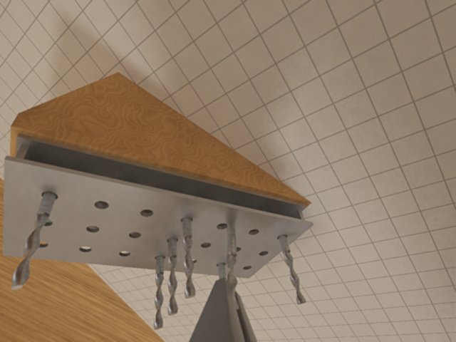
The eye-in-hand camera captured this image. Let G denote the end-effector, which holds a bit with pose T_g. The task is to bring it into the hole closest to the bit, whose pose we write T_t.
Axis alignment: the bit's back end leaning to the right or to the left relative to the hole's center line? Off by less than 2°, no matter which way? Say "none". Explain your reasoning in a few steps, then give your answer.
Leading end at [231, 224]
30 mm back along its center line: [231, 263]
If it were straight, that would be at [239, 274]
The difference has a component of 6.1 px to the left
At about 1.97 px/mm, that's 6.1 / 1.97 = 3.1 mm
Its back end leans asin(3.1 / 30) = 6° that way, so its leading end points to the right
Answer: Left
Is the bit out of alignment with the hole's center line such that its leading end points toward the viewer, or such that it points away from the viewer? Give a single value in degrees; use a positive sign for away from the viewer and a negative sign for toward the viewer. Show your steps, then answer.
If it were straight, the bit would be seen about 58° from end-on
It's seen about 39° from end-on
Its back end leans 58 - 39 = 19° toward the viewer, so its leading end points away from the viewer
Answer: 19
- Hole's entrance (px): [222, 226]
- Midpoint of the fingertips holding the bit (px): [228, 287]
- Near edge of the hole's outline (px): [221, 223]
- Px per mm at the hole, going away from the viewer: 0.9
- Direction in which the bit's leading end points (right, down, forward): [0.00, -0.48, 0.88]
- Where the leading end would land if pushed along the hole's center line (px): [231, 223]
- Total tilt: 20°
